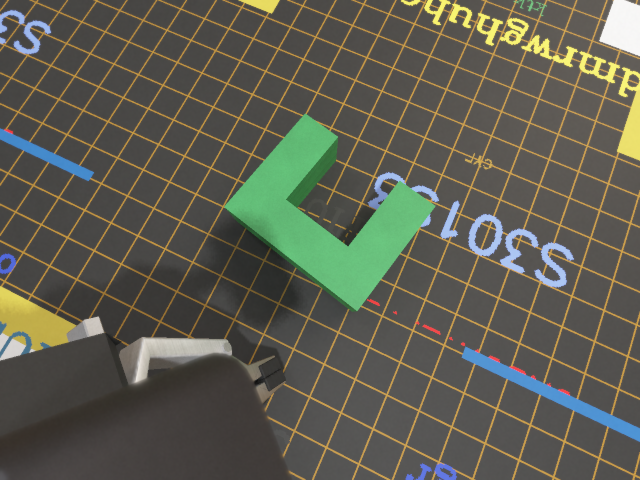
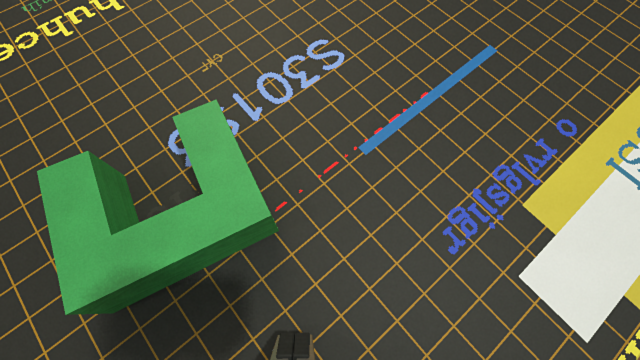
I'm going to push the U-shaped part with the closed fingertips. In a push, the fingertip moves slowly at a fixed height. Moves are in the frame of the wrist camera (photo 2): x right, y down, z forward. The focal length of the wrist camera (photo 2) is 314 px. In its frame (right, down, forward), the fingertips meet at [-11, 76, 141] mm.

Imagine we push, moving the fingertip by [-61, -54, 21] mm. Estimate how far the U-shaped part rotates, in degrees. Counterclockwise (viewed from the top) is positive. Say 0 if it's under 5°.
0

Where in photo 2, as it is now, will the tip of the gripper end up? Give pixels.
[180, 222]
